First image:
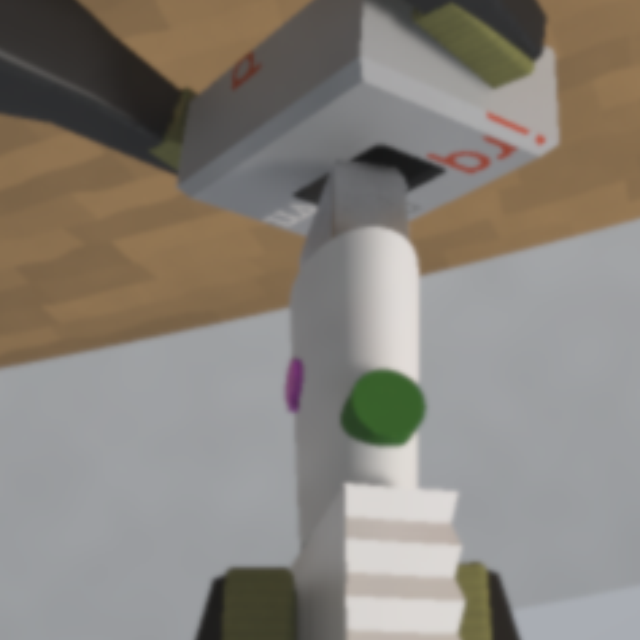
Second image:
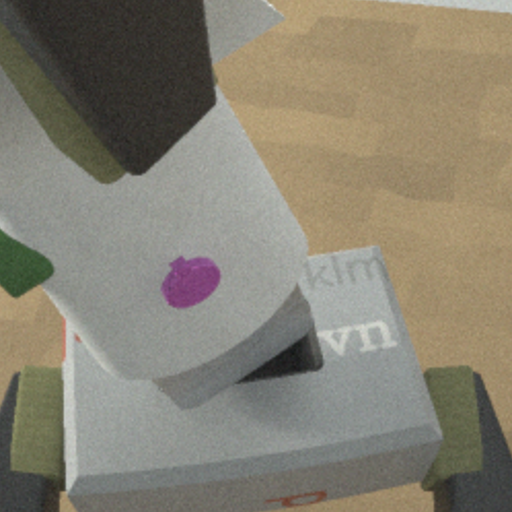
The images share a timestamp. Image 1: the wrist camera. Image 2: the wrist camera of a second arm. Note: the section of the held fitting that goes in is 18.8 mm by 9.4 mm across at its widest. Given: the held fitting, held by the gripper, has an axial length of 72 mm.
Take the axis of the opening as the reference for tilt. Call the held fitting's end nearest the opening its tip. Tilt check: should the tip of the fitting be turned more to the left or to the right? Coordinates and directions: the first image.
right

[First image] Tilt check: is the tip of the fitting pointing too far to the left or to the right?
left

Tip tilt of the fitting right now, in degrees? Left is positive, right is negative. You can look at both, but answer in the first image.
+4°

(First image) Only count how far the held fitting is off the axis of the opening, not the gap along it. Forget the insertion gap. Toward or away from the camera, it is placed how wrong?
Too much toward the camera

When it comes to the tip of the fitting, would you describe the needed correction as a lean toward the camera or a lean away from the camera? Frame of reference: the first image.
Toward

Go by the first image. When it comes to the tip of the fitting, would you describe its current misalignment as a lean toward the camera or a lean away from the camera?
Away

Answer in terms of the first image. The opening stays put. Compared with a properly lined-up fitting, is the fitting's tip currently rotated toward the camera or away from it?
The tip is rotated 14° away from the camera.

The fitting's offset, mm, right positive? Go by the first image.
-2.1 mm

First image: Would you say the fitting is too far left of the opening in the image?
Yes

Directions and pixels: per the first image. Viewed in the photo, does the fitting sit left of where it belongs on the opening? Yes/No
Yes

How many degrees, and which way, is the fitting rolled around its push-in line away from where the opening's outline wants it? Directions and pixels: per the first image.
22° counterclockwise.

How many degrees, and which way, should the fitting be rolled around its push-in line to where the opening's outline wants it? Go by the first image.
22° clockwise.

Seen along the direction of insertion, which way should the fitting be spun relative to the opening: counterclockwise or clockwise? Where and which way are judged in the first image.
It should be spun clockwise.
